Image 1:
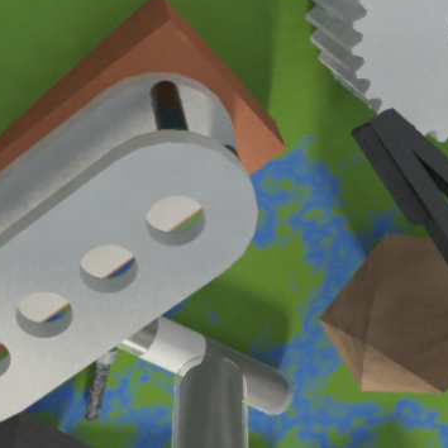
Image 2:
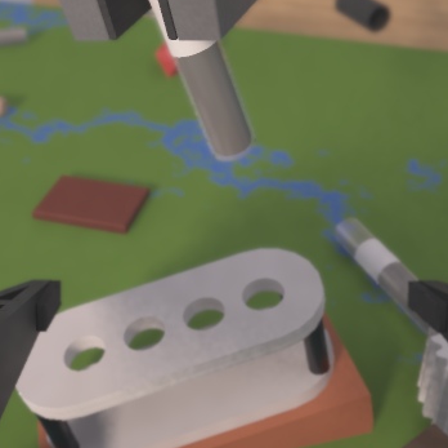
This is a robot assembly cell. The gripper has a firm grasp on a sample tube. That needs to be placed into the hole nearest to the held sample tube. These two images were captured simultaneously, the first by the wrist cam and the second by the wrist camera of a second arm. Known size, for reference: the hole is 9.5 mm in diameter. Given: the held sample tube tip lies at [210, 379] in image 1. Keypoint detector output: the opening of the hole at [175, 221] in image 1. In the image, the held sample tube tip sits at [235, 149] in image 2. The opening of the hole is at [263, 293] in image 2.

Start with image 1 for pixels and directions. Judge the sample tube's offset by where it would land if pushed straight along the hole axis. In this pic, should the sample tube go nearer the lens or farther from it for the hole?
Farther

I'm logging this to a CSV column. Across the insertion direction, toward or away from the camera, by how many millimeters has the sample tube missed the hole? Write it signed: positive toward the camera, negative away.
2

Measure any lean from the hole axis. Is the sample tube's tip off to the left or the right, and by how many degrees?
The right, 8°

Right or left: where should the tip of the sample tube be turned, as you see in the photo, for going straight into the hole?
left
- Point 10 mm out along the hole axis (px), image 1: [183, 258]
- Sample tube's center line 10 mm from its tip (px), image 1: [209, 437]
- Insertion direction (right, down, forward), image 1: [-0.03, -0.46, 0.89]
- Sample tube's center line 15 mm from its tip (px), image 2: [209, 81]
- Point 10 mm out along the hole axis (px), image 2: [255, 261]
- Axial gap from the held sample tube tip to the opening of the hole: 38 mm
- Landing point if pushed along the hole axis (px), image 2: [266, 288]
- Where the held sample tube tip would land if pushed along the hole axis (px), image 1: [176, 211]
